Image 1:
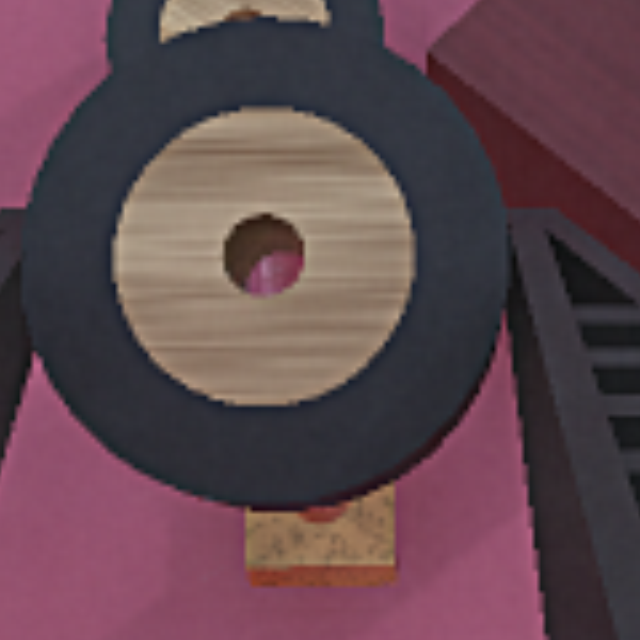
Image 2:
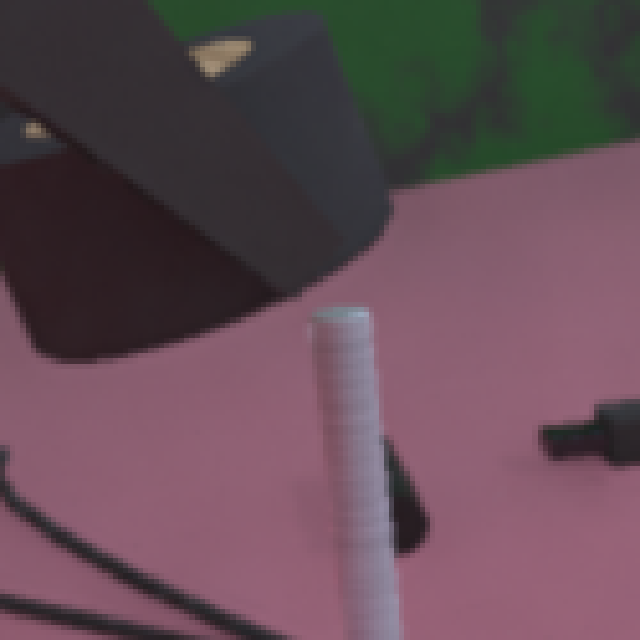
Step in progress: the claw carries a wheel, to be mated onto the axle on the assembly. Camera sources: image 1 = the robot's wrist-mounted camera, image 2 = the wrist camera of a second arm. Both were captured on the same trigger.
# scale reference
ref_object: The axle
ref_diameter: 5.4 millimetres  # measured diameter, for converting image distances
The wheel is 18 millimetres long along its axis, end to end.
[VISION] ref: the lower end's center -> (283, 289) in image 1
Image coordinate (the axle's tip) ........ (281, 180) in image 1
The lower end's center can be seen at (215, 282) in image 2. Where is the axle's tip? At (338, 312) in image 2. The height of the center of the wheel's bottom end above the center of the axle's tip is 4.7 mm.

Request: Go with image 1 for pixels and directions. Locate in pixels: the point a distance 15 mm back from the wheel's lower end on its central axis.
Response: (267, 261)
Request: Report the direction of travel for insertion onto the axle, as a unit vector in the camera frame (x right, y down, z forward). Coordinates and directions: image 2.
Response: [0.11, 0.97, 0.21]
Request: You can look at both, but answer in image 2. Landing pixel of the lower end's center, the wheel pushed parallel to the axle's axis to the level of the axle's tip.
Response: (221, 335)
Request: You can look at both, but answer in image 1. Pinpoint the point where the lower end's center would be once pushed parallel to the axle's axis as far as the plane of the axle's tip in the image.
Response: (287, 312)
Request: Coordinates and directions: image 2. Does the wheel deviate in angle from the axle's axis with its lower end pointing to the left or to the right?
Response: Right
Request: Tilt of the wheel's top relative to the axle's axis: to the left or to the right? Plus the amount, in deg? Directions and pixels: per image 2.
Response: Left, 15°
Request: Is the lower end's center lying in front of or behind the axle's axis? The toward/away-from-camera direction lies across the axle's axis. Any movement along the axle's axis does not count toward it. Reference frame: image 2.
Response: In front
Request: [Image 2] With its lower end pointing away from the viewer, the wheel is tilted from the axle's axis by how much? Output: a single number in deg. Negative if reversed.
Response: 4
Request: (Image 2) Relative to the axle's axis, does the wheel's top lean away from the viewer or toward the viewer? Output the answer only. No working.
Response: Toward
